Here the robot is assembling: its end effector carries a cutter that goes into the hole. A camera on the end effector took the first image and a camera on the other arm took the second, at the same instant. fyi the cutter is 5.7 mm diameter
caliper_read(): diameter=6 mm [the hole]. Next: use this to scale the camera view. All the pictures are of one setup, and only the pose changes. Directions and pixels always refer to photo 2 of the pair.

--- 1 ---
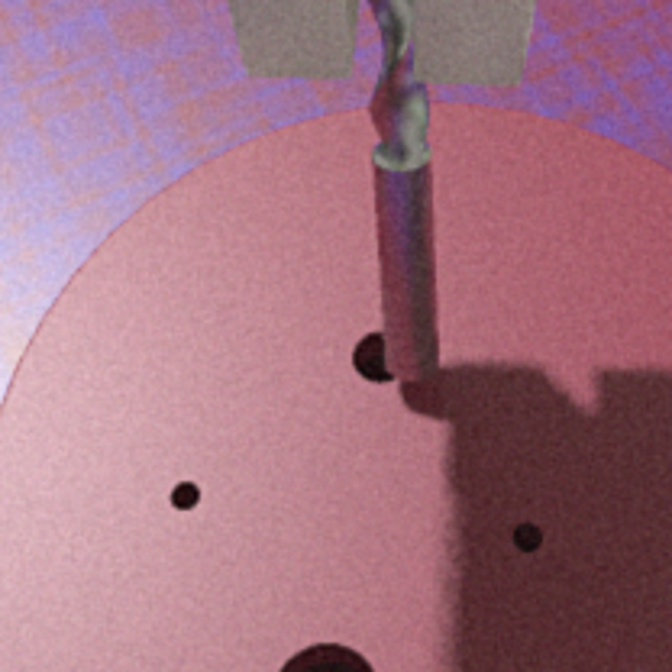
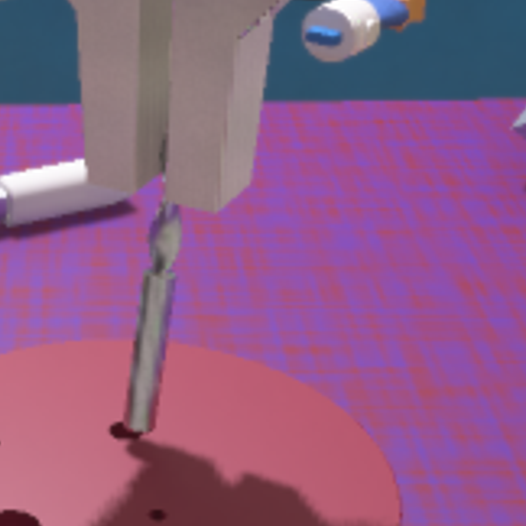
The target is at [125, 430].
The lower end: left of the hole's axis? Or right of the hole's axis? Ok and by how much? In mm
right, 2 mm
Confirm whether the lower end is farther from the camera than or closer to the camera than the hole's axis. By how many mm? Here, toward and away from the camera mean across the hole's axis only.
closer, 4 mm
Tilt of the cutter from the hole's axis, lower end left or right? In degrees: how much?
left, 6 degrees
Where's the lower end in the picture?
[138, 428]

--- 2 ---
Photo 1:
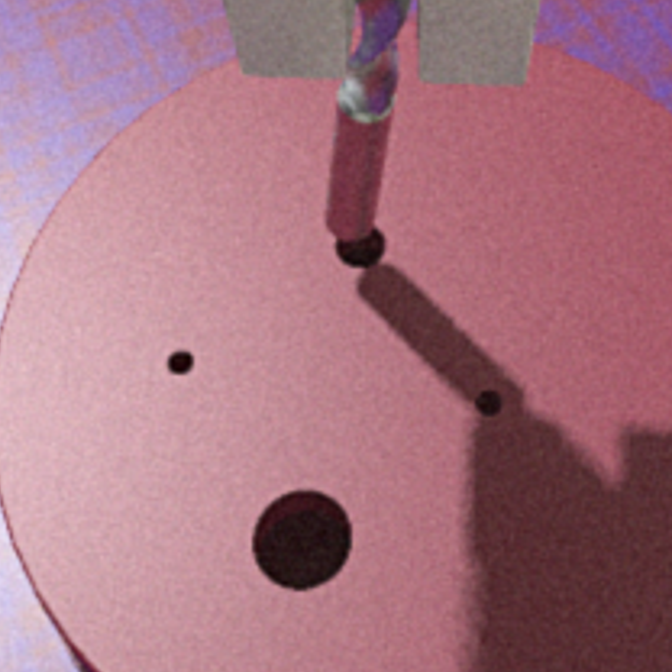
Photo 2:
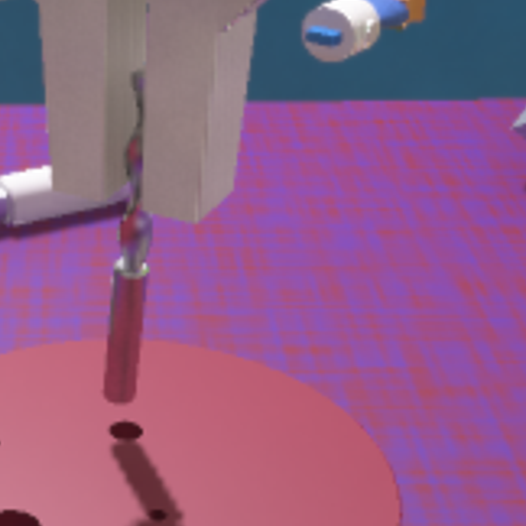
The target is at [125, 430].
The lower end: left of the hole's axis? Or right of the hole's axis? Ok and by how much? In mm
left, 1 mm
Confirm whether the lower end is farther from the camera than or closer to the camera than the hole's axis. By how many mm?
closer, 1 mm
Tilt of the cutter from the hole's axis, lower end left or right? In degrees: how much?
left, 3 degrees
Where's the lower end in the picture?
[118, 396]

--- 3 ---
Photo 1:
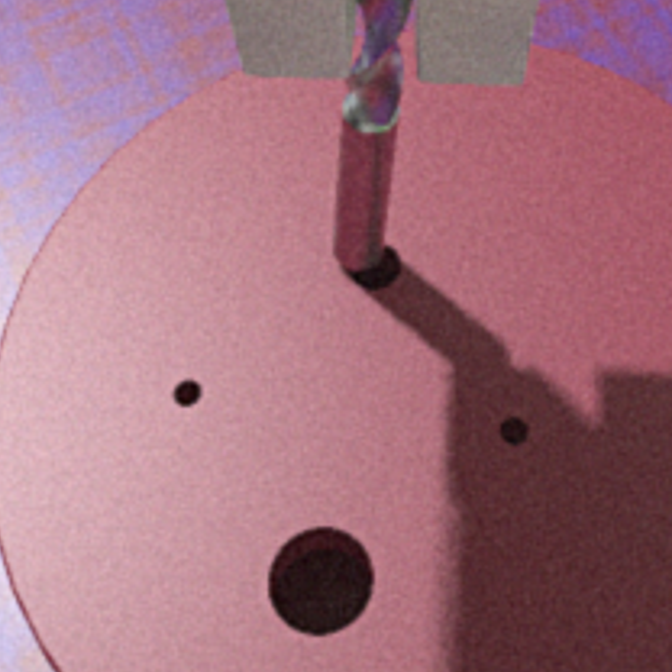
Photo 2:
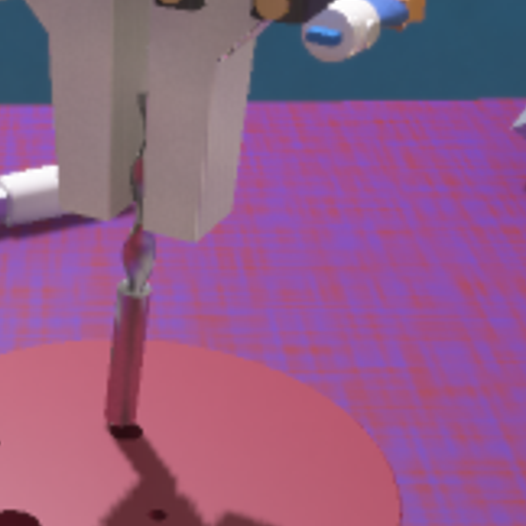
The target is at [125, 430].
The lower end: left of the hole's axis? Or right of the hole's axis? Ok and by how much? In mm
left, 1 mm
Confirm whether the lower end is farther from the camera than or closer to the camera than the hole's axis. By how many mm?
farther, 2 mm
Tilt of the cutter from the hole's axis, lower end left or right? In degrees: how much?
left, 4 degrees
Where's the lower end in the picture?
[119, 418]

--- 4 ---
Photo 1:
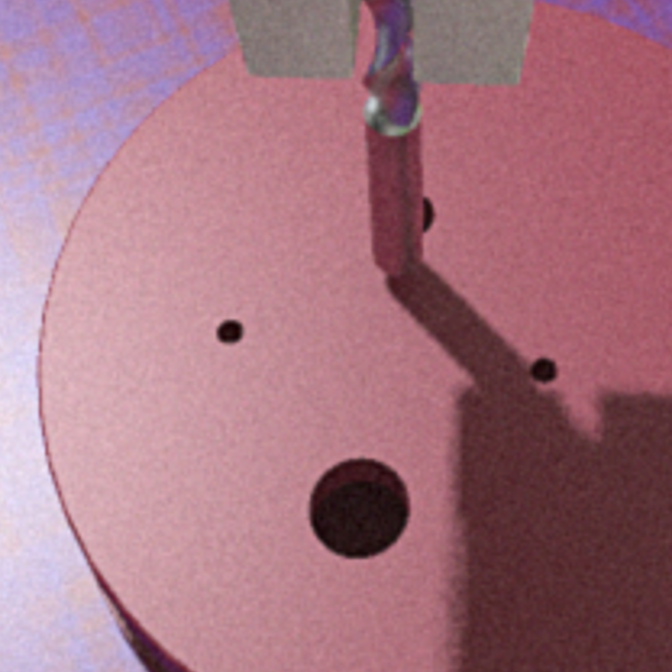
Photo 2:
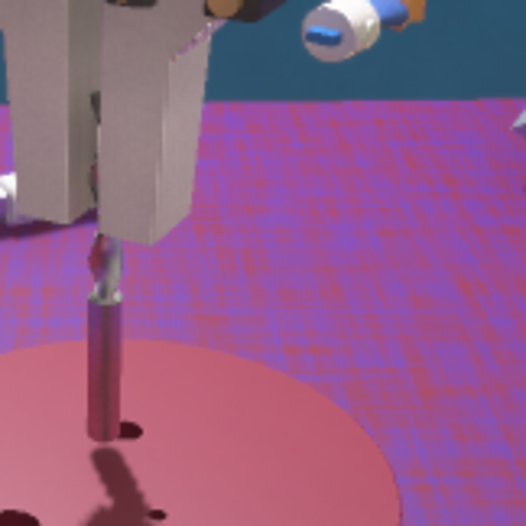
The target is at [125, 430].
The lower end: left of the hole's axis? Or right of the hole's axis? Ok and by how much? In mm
left, 4 mm
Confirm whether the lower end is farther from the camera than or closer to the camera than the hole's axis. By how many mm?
closer, 6 mm
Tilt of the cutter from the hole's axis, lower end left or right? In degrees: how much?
0 degrees
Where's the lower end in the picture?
[103, 435]

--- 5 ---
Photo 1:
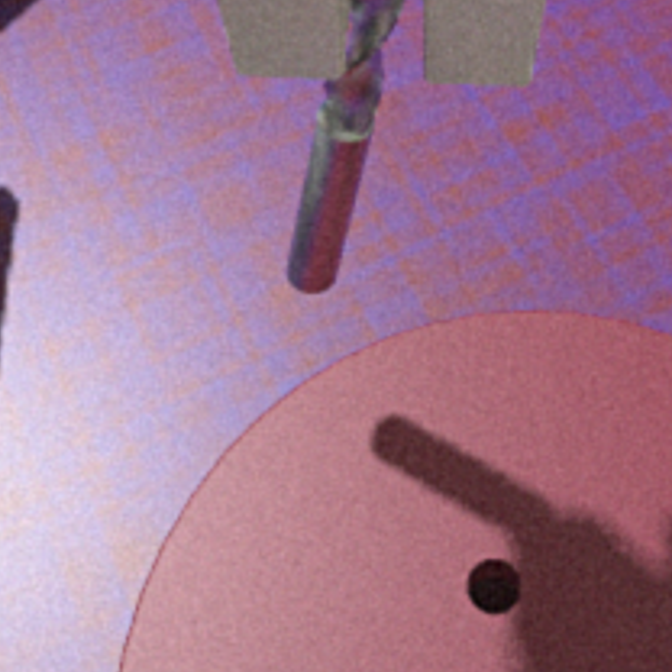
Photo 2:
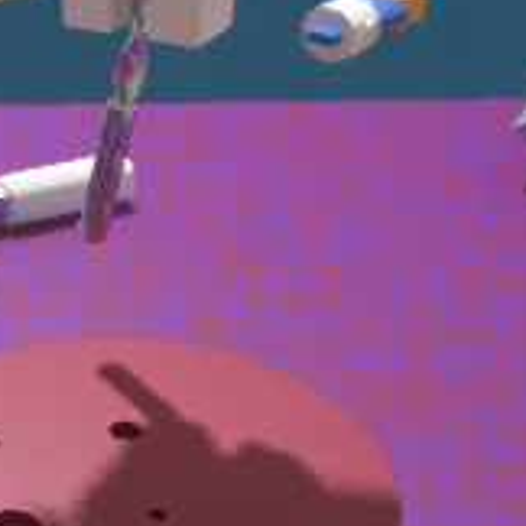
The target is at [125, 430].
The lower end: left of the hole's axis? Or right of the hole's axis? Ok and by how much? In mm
left, 7 mm
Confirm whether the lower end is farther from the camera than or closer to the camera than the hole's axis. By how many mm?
farther, 32 mm
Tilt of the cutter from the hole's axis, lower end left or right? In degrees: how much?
left, 11 degrees
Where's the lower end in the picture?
[91, 238]
